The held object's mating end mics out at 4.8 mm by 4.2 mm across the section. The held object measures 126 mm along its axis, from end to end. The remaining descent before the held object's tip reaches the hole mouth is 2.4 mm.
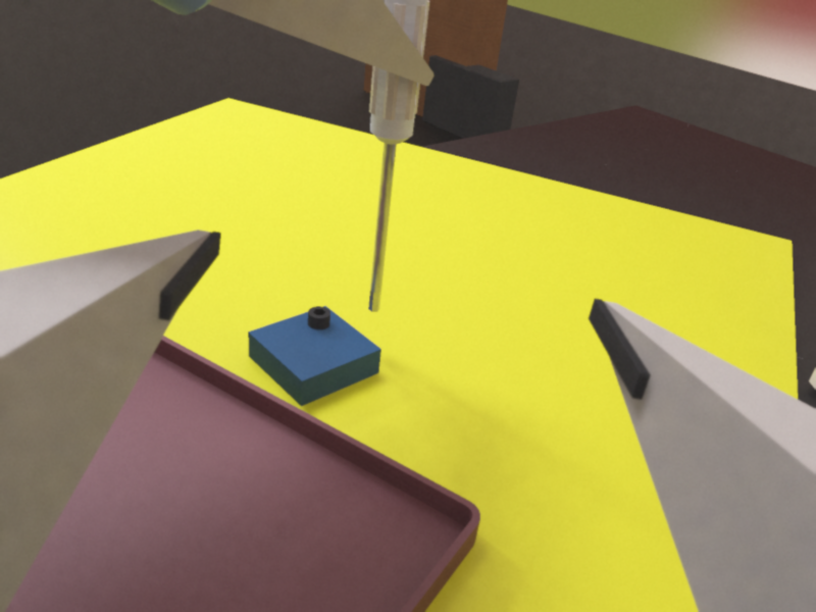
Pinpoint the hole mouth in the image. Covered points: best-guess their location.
x=319, y=312

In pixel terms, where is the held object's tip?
x=373, y=309

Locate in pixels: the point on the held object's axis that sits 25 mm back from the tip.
x=379, y=257

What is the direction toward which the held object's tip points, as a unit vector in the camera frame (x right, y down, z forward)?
[-0.11, 0.83, 0.55]

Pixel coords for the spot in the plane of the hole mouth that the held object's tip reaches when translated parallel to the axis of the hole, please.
x=373, y=314

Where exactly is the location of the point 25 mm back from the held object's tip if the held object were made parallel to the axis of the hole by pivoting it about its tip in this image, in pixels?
x=379, y=256

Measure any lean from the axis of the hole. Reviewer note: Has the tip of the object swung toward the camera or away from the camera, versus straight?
The tip has swung 2° away from the camera.

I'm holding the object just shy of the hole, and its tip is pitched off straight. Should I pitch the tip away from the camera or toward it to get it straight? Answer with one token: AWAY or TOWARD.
TOWARD

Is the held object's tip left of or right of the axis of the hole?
Right

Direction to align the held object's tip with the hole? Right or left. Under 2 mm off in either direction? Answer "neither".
Left

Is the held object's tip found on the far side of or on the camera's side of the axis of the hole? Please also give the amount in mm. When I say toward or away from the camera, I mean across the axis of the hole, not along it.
1.0 mm to the far side

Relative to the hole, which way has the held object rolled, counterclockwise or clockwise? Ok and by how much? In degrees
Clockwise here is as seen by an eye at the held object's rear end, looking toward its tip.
Hard to tell from this view: probably between 5° clockwise and 33° counterclockwise. I'd look again from closer, or from another side.

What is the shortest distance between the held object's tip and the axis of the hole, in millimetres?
22.4
